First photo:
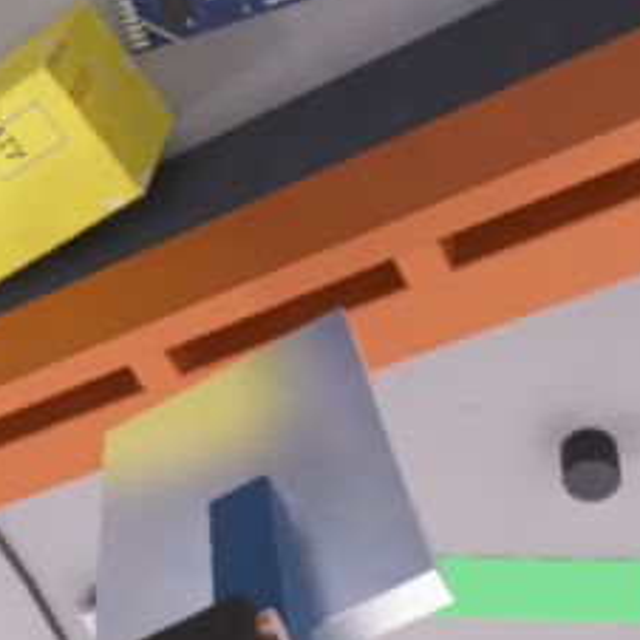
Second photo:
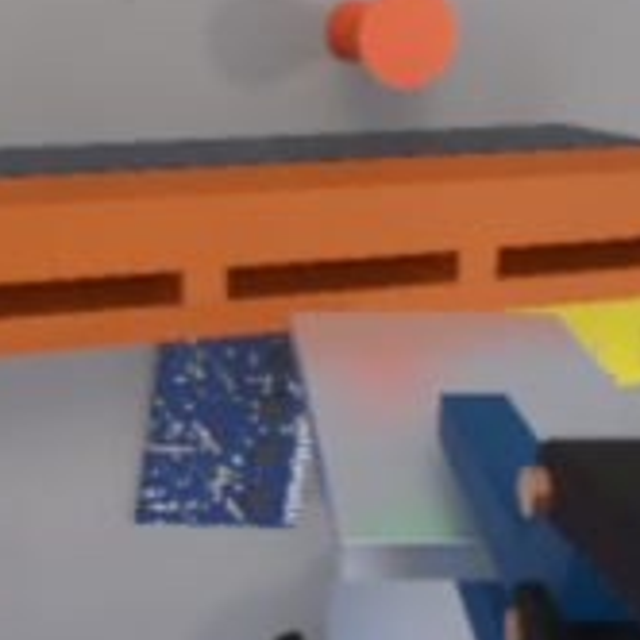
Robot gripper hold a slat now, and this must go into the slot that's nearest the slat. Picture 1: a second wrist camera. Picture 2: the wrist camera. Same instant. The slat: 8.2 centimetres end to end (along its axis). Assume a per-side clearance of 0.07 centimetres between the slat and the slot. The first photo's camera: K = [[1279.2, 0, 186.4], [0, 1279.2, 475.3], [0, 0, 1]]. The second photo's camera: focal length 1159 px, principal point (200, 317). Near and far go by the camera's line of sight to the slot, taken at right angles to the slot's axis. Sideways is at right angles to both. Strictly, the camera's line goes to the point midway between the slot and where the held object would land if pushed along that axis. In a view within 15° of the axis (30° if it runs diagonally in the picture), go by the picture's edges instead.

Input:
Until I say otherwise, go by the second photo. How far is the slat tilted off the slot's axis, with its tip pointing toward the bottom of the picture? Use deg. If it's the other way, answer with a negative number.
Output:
-11
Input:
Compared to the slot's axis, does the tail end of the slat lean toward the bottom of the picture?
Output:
yes
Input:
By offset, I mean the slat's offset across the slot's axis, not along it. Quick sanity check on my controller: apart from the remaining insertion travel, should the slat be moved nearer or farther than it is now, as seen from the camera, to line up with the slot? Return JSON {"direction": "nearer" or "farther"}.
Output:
{"direction": "nearer"}
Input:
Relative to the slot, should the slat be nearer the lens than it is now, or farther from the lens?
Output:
Nearer
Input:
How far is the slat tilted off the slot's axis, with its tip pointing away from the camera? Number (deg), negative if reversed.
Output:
+11
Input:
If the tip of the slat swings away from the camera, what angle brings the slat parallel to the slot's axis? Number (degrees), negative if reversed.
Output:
-11
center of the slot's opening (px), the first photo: (281, 321)
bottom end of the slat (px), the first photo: (227, 382)
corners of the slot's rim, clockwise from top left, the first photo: (163, 352), (392, 259), (408, 288), (180, 377)
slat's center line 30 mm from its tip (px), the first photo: (238, 464)
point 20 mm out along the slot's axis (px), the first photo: (268, 383)
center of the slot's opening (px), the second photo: (346, 276)
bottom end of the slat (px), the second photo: (420, 324)
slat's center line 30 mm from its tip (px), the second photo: (454, 388)
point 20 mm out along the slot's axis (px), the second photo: (388, 300)
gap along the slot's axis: 22.3 mm
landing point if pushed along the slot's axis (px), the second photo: (371, 295)
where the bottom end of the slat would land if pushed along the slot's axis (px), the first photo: (244, 313)
